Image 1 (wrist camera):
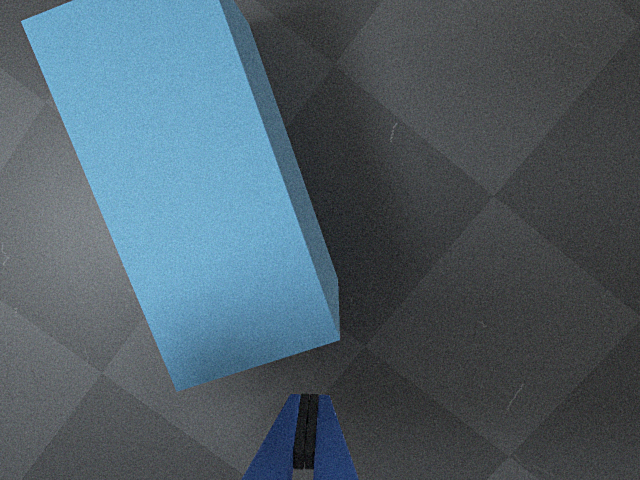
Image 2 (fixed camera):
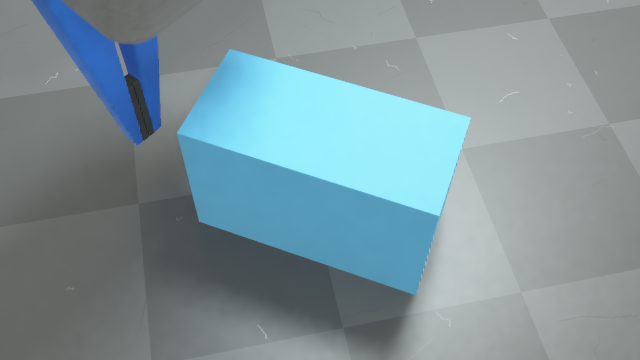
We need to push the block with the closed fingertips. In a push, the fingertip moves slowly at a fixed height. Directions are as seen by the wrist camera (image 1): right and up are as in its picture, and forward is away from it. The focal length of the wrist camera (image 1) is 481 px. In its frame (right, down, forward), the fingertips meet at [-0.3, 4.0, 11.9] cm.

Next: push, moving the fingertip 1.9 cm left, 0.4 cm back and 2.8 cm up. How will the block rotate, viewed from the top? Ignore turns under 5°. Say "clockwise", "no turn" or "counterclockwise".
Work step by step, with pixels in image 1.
The push goes from [309, 401] to [229, 289].
In image 1, it goes mostly up.
The center of mass is at [217, 181]. Projected to the push's height, it's at [226, 179].
The push's line passes left of the center of mass.
Pushing up, left of the center of mass, turns it clockwise.
Answer: clockwise
